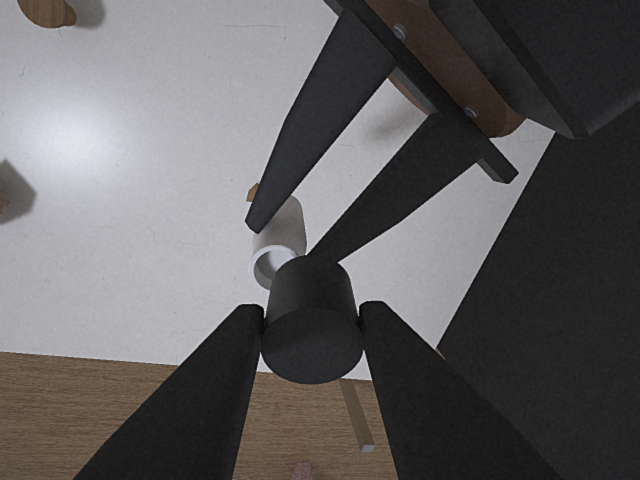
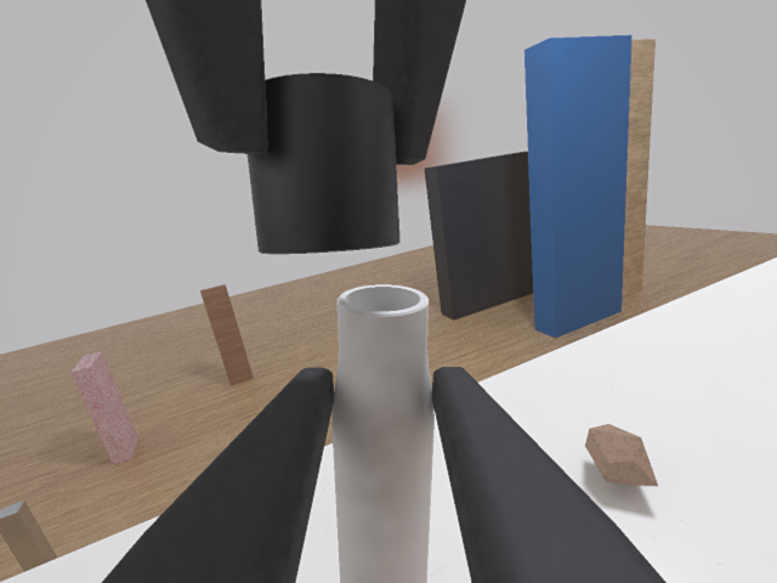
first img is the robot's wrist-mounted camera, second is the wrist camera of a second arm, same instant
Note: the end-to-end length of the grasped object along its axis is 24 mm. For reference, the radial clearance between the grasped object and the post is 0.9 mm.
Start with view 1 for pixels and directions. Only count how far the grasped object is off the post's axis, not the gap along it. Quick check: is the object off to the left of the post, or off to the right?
It's off to the right.
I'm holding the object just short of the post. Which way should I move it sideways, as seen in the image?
Left.
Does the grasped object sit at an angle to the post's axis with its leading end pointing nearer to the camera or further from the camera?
Nearer
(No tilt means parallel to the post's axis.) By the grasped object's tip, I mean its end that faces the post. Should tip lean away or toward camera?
away
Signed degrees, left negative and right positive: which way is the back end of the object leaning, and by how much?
-3°
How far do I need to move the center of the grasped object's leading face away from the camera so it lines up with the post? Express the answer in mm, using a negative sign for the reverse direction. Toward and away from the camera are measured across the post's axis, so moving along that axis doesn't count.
-1.0
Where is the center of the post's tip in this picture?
(276, 271)
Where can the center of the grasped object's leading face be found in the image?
(311, 289)
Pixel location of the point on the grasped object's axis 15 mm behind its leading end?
(312, 322)
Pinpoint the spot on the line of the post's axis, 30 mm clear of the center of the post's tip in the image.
(270, 321)
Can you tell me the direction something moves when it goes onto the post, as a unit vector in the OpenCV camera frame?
[-0.09, -0.32, 0.95]
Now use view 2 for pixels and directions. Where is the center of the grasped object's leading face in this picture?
(331, 247)
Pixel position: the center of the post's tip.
(382, 297)
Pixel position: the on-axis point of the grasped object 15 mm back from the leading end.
(323, 158)
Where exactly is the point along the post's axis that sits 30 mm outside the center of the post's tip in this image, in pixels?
(382, 137)
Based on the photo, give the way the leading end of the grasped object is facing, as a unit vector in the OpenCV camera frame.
[0.06, 0.98, 0.18]
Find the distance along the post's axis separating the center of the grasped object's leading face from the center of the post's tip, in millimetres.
11.6
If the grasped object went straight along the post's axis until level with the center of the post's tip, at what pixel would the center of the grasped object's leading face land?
(333, 309)
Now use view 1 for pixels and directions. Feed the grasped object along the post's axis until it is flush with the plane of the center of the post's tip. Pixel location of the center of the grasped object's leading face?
(309, 273)
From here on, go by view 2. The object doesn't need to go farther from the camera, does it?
Yes, it does.
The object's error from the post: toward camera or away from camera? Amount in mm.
Toward camera, 5.6 mm.
